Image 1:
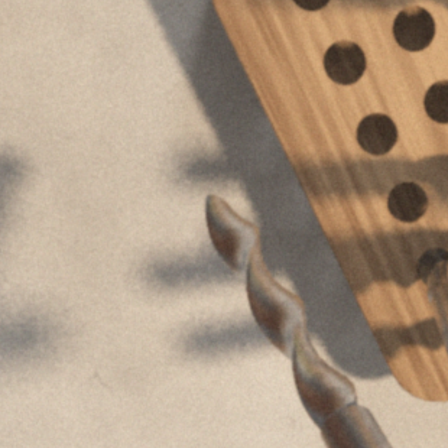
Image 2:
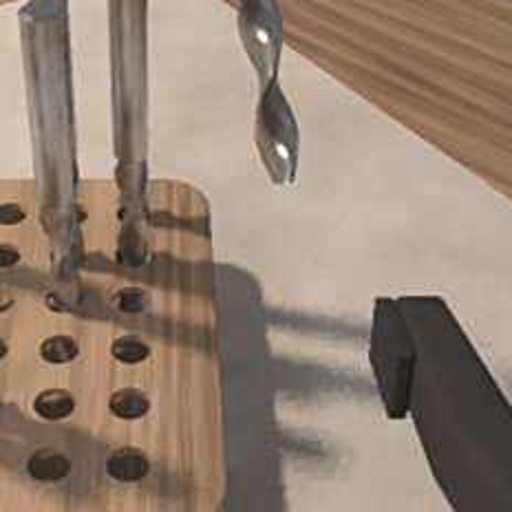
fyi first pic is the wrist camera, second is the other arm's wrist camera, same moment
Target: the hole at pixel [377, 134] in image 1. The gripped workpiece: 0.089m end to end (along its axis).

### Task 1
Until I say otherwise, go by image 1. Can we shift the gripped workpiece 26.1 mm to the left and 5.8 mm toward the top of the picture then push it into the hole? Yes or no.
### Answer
No. That move goes the wrong way. Swing the gripped workpiece's rear end 21 deg to the left and 24 deg toward the top of the picture, pivoting on its leading end. Shift the gripped workpiece 26.1 mm to the right and 5.8 mm toward the top of the picture. Then push it straight in.
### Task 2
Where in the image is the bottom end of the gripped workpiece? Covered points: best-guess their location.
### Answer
(220, 210)
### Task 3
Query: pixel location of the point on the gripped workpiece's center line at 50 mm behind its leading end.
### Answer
(347, 428)
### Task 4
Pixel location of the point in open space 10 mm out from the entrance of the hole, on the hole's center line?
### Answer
(379, 141)
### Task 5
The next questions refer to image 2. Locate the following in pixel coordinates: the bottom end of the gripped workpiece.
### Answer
(283, 181)
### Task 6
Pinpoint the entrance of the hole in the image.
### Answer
(130, 349)
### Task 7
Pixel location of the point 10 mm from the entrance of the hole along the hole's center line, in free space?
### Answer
(129, 313)
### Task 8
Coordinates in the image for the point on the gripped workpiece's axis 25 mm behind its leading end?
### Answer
(260, 28)
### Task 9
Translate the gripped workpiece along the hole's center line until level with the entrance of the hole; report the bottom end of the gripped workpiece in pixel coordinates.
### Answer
(264, 369)
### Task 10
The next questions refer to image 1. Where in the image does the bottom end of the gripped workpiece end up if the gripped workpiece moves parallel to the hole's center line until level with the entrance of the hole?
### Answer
(240, 167)
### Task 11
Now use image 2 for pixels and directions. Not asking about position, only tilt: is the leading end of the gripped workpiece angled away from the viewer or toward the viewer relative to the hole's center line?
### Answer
Toward
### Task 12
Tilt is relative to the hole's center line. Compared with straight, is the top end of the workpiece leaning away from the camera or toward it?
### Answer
Away
